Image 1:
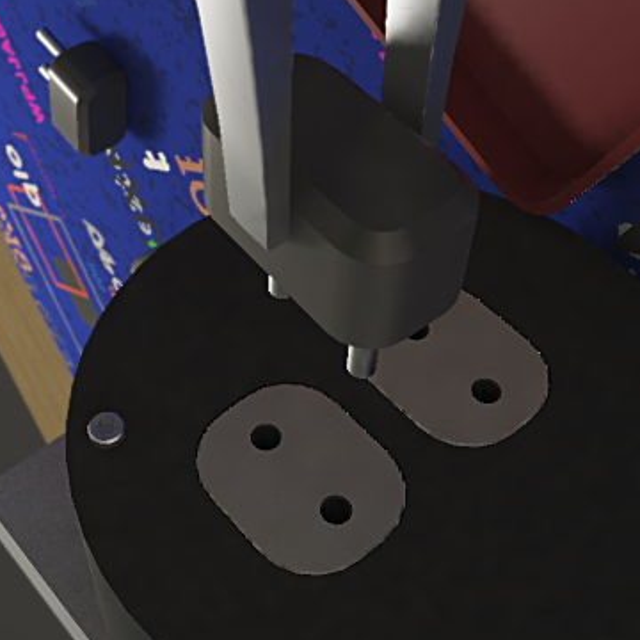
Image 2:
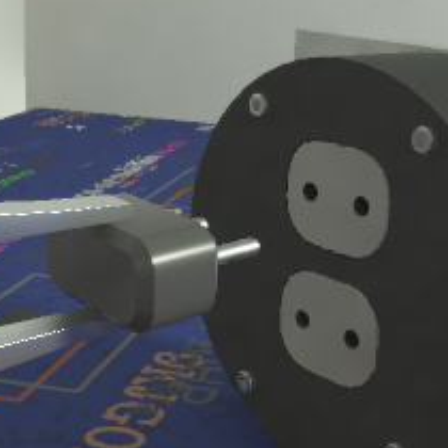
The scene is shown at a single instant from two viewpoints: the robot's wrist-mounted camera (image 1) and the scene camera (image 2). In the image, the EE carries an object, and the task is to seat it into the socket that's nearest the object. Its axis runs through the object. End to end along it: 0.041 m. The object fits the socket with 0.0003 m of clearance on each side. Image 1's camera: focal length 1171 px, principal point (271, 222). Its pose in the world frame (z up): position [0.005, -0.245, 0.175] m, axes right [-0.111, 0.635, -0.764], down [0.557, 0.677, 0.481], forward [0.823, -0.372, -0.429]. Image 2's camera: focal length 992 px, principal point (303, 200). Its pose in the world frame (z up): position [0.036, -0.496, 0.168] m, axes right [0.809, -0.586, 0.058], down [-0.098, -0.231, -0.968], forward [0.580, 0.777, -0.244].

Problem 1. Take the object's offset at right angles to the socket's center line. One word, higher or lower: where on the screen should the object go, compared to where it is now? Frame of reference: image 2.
higher

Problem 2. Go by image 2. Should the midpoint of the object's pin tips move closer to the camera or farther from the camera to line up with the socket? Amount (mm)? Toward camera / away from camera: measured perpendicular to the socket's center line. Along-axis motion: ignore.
0.8 mm closer

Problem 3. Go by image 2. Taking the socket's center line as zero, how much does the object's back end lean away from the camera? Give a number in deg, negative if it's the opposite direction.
+1

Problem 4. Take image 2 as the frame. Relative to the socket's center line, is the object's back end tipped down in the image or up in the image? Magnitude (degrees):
1° down
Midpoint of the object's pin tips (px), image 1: (321, 328)
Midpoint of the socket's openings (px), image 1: (300, 472)
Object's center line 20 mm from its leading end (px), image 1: (328, 242)
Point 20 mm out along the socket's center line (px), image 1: (302, 411)
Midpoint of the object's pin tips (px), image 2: (228, 235)
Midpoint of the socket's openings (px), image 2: (335, 199)
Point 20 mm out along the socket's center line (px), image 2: (283, 209)
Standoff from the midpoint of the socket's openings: 39.3 mm
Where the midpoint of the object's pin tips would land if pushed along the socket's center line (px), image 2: (335, 212)
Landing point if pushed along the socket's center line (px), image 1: (313, 458)

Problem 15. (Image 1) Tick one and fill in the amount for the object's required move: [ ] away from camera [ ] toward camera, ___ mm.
Toward camera, 2.9 mm

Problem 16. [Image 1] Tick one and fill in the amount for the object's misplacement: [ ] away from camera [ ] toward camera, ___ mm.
Away from camera, 2.9 mm
